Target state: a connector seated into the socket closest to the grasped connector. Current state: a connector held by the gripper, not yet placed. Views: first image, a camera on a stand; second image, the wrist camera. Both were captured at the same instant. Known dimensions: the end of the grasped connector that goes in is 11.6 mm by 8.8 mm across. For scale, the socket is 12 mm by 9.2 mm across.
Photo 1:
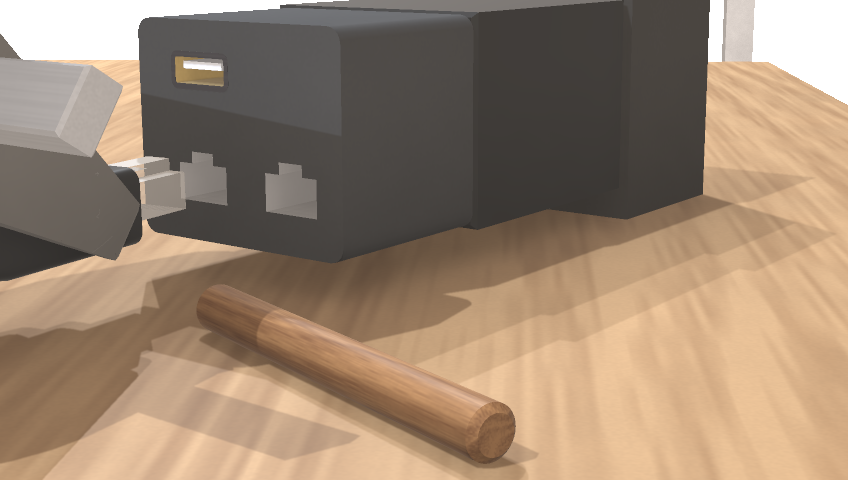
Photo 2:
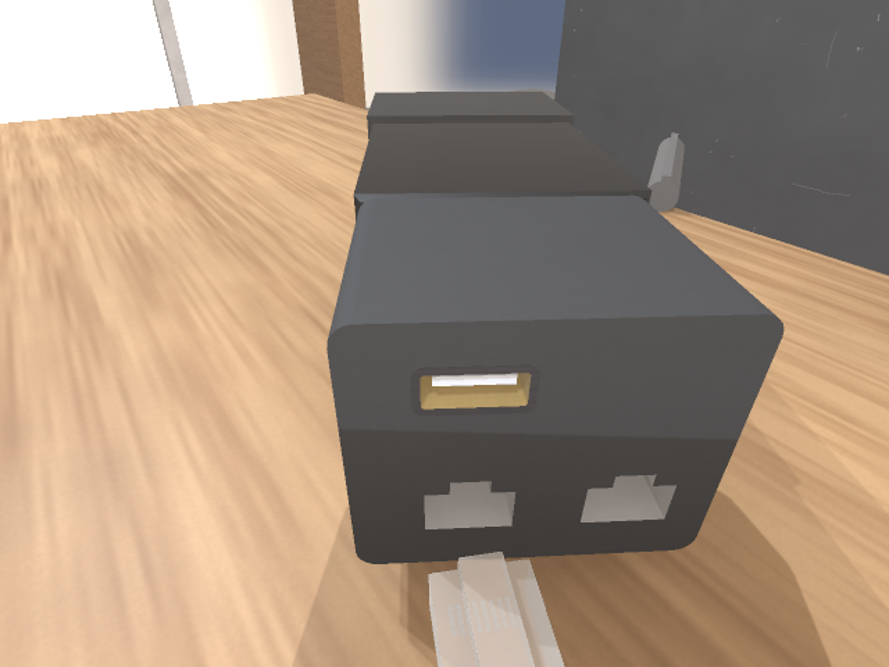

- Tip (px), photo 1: (160, 187)
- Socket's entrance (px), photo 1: (203, 183)
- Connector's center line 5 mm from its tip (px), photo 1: (141, 192)
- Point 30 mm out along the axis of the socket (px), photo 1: (74, 208)
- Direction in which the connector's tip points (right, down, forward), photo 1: [0.51, -0.19, 0.84]
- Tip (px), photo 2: (478, 581)
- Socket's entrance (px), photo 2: (469, 511)
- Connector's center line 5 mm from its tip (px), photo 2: (488, 624)
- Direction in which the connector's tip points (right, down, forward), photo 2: [-0.16, -0.55, 0.82]
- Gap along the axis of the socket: 10 mm
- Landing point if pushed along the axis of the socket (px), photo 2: (469, 507)
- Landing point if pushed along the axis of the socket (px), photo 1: (203, 179)
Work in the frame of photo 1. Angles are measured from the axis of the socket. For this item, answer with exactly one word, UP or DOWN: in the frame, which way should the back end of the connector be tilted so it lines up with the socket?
UP
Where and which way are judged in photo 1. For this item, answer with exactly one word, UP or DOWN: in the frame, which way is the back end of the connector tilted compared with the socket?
DOWN
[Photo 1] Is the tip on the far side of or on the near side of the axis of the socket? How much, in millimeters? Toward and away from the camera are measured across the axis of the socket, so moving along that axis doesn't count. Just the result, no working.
0 mm
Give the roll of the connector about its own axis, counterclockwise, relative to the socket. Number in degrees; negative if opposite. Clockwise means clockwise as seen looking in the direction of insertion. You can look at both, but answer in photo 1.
0
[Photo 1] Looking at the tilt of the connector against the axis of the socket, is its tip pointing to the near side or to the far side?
Far side
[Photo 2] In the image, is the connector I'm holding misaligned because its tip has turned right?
No
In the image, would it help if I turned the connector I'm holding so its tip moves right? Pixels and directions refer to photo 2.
Yes
